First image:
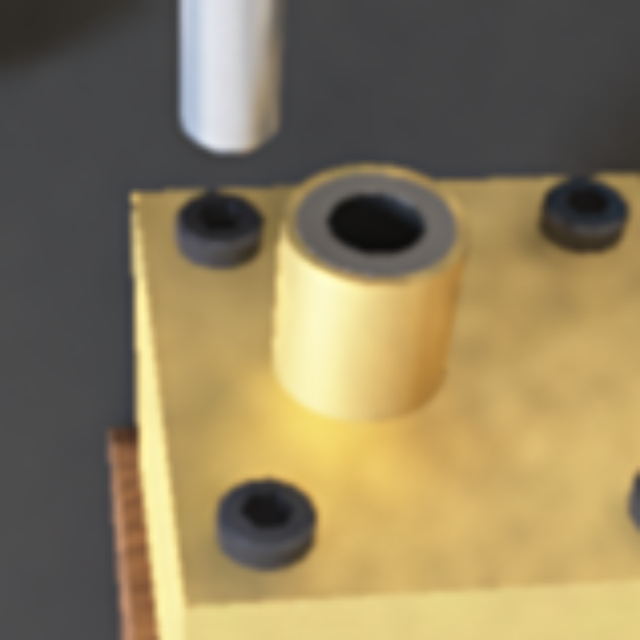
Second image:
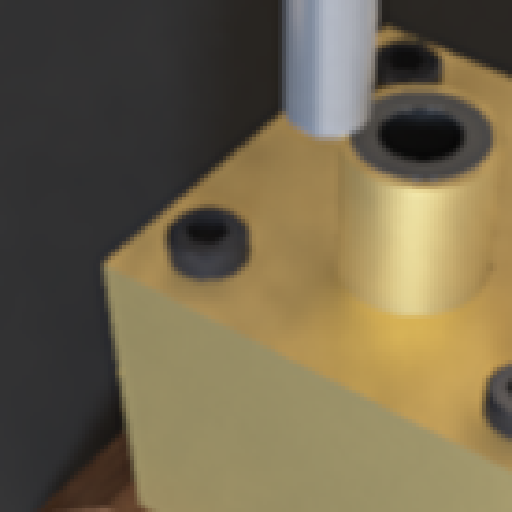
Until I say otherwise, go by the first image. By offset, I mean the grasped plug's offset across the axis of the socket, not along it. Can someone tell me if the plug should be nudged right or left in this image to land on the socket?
It should be nudged right.
